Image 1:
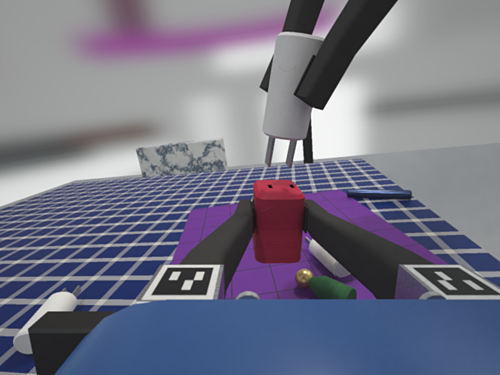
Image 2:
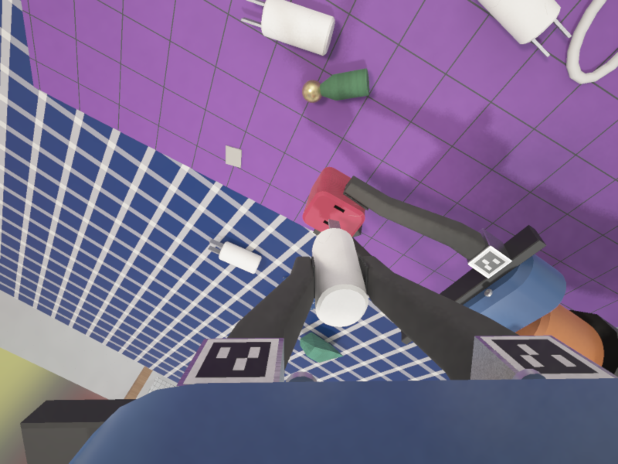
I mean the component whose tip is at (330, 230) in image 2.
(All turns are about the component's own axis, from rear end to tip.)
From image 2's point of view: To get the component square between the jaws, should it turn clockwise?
No
